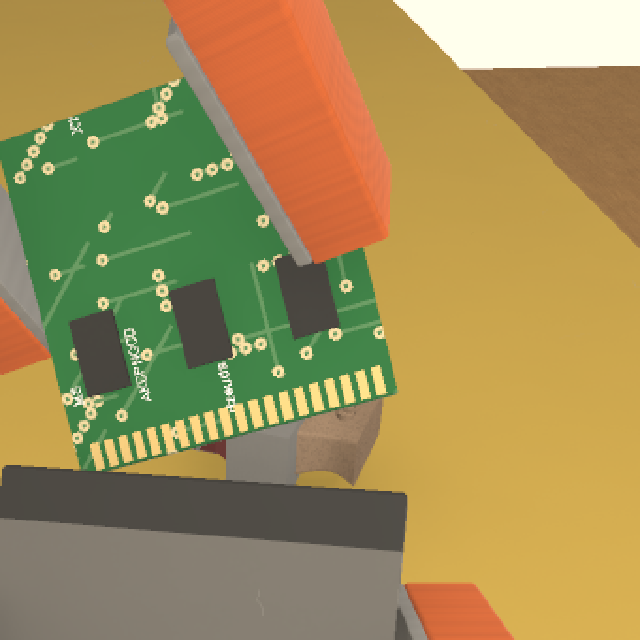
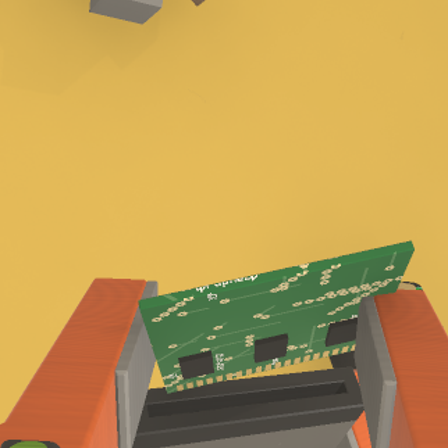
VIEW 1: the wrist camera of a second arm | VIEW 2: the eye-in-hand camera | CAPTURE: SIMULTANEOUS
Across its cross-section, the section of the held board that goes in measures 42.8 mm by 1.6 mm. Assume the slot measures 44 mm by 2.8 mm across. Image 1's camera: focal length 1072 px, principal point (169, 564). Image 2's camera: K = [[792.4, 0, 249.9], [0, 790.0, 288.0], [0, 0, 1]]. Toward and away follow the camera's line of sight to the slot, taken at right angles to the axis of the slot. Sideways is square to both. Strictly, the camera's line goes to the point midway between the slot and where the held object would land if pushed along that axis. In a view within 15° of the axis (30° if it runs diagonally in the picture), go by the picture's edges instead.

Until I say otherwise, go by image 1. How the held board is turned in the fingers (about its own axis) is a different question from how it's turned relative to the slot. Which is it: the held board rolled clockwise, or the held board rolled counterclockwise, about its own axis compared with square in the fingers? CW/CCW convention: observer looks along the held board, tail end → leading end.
Counterclockwise
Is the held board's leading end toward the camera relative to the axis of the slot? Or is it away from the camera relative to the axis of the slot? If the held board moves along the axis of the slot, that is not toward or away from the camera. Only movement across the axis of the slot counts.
Away
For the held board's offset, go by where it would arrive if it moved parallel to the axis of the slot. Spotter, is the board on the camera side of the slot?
No
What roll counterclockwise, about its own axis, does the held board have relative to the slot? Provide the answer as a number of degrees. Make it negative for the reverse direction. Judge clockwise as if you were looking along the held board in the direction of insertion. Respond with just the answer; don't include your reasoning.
0
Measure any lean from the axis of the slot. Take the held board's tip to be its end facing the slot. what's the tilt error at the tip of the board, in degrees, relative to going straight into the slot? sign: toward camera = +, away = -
-8°
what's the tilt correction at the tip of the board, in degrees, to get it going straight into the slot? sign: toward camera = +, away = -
+8°
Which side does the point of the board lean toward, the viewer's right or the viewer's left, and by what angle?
The viewer's right, 20°
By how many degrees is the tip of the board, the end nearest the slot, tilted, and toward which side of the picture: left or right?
20° to the right
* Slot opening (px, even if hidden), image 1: (203, 483)
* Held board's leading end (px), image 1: (235, 437)
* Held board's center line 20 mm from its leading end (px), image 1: (198, 286)
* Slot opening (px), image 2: (251, 397)
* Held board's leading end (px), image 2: (269, 366)
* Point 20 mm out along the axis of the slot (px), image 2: (279, 344)
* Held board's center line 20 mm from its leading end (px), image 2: (273, 332)
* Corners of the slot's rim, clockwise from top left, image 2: (146, 404), (343, 381), (348, 392), (149, 416)
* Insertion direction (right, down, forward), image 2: [-0.26, 0.60, 0.75]
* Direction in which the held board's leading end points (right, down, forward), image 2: [-0.01, 0.40, 0.92]
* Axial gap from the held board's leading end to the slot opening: 6.8 mm
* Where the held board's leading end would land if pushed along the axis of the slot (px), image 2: (260, 383)
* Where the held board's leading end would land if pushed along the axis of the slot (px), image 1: (230, 488)
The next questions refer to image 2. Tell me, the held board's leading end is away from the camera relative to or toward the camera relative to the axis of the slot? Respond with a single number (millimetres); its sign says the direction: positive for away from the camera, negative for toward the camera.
4.3
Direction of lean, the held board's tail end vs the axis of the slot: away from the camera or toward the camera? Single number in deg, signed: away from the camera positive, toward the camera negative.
-20
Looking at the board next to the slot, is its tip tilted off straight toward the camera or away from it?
Its tip is tilted off away from the camera.
